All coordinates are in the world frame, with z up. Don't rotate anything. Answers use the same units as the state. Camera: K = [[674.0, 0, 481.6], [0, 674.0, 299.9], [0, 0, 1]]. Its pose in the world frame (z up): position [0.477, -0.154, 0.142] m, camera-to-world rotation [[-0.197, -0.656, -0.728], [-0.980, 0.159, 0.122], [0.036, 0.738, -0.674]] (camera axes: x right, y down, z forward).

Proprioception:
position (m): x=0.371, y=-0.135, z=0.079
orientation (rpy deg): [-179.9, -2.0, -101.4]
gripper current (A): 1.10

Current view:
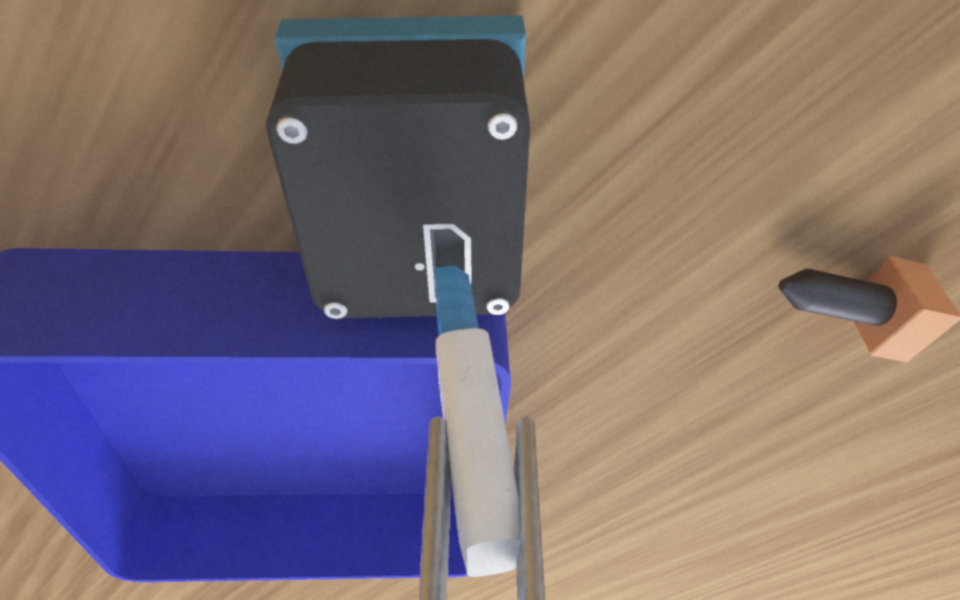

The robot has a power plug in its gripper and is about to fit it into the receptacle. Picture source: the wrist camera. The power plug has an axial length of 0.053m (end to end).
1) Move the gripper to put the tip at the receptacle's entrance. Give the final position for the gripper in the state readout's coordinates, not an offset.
x=0.368, y=-0.133, z=0.066
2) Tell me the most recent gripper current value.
1.10 A
